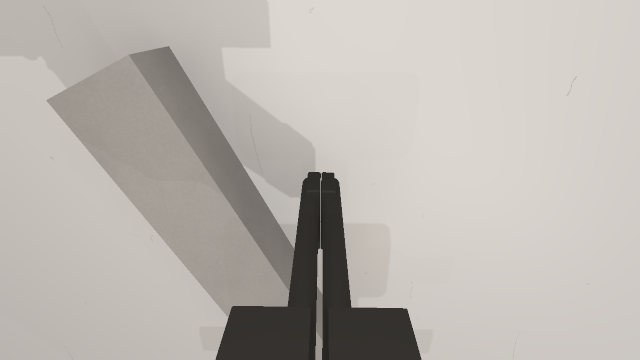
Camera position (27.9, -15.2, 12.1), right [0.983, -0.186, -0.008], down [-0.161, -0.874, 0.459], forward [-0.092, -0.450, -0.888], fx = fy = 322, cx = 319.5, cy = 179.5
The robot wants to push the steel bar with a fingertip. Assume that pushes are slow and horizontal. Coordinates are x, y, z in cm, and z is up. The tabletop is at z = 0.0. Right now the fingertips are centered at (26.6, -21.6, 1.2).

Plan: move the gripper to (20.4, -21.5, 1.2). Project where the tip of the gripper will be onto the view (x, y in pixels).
(171, 221)

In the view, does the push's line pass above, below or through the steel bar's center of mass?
Above it

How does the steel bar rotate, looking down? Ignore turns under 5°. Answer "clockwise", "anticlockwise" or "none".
anticlockwise
